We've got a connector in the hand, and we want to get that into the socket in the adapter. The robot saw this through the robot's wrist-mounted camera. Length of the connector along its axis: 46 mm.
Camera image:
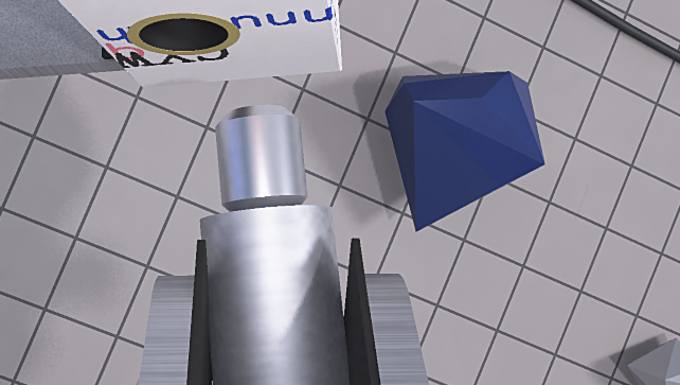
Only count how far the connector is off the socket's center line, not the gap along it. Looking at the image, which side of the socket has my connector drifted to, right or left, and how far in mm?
Right, 10 mm
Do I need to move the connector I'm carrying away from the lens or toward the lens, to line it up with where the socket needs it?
I need to move it toward the lens.
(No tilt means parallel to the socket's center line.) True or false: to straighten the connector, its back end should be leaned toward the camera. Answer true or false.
true
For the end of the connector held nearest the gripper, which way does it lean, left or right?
right
